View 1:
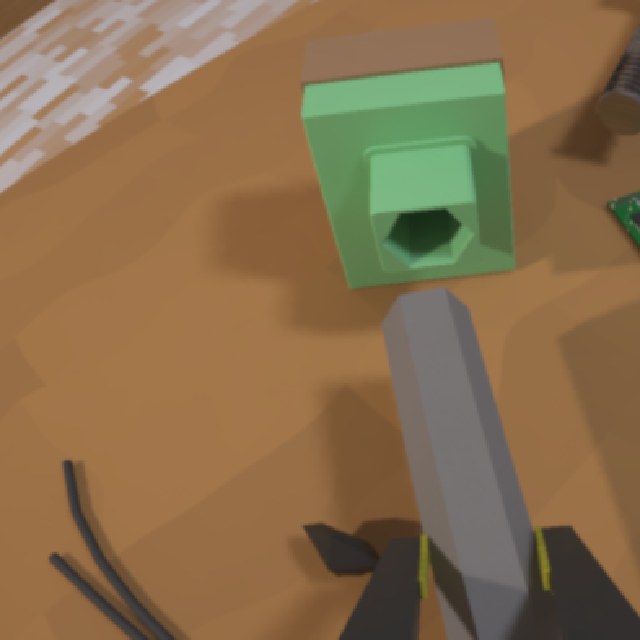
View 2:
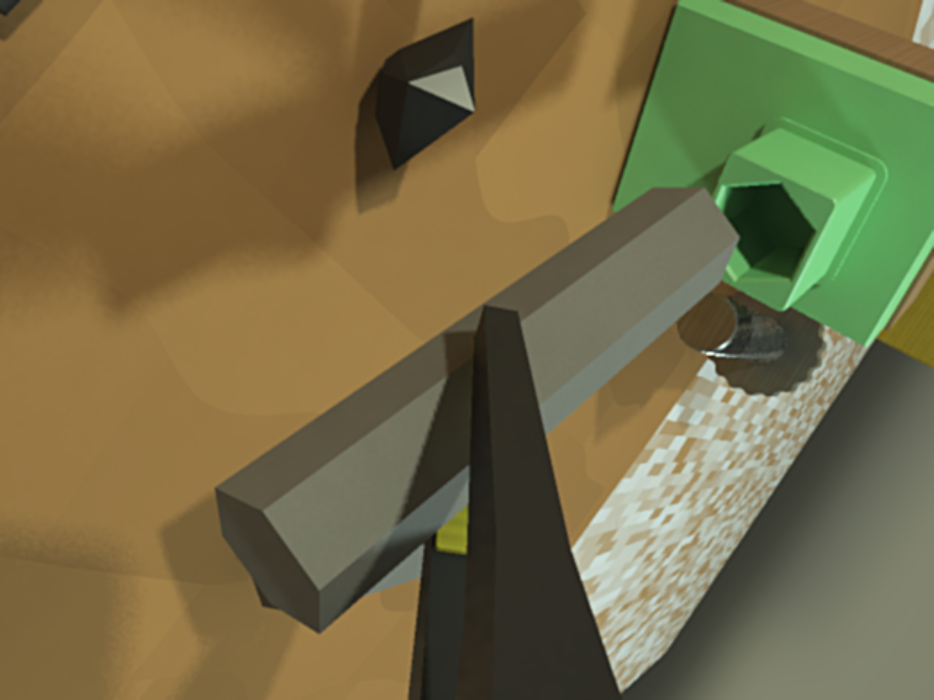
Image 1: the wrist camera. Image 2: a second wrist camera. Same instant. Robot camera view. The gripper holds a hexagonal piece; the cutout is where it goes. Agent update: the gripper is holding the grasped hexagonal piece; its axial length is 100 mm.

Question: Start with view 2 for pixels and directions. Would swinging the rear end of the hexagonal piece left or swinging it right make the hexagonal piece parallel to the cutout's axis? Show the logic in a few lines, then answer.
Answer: Tip at [686, 235]
50 mm back along its center line: [522, 362]
If it were straight, that would be at [530, 333]
The difference has a component of 9.1 px left
At about 5.58 px/mm, that's 9.1 / 5.58 = 1.6 mm
Its rear end leans asin(1.6 / 50) = 2° that way, so its tip points right
=> right
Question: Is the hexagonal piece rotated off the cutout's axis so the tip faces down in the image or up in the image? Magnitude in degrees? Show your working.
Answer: Tip at [686, 235]
50 mm back along its center line: [522, 362]
If it were straight, that would be at [530, 333]
The difference has a component of 33.8 px down in the image
At about 5.56 px/mm, that's 33.8 / 5.56 = 6.1 mm
Its rear end leans asin(6.1 / 50) = 7° that way, so its tip points up in the image
=> 7° up
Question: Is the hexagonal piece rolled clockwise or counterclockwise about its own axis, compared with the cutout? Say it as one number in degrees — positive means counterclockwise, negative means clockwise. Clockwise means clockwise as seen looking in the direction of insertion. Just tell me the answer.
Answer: -2
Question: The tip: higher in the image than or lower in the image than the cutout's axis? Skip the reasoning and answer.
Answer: higher
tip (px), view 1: [425, 315]
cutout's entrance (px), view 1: [427, 239]
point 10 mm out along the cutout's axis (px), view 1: [429, 267]
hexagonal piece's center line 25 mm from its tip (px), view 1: [444, 397]
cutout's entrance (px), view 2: [756, 233]
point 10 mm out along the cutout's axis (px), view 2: [735, 248]
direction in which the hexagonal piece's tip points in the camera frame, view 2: [0.66, -0.48, 0.58]
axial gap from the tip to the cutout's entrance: 19.5 mm
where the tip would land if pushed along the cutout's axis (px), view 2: [730, 207]
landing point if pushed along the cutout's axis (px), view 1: [421, 258]
